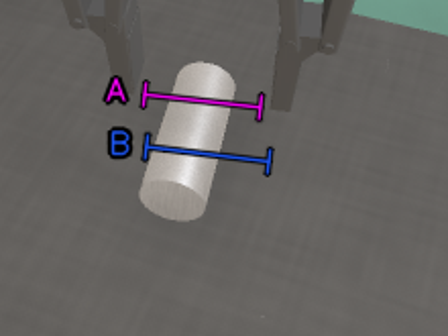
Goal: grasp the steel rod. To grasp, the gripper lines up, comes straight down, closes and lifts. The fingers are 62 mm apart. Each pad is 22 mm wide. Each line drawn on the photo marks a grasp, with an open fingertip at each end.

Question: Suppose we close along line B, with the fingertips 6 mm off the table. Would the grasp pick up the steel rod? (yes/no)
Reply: yes
